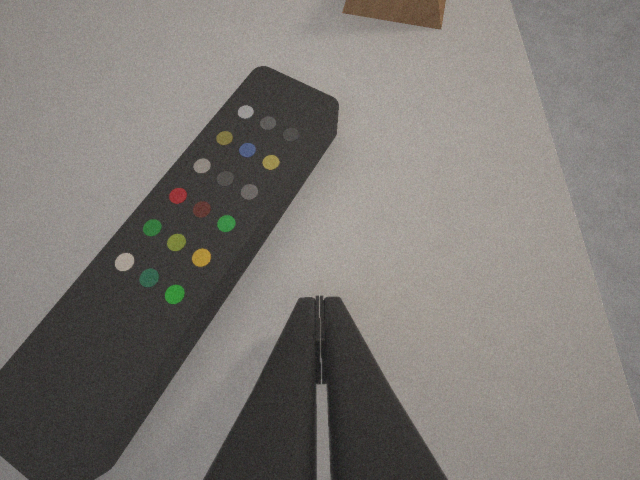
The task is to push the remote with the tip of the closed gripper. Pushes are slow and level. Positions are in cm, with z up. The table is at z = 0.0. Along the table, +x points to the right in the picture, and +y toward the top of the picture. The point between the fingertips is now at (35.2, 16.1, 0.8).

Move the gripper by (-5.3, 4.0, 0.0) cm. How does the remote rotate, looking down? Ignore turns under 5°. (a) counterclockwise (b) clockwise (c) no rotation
a

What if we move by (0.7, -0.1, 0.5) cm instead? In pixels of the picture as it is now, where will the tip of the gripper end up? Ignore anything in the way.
(338, 316)

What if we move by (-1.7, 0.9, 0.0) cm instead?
(276, 291)

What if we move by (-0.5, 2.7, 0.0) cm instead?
(308, 248)
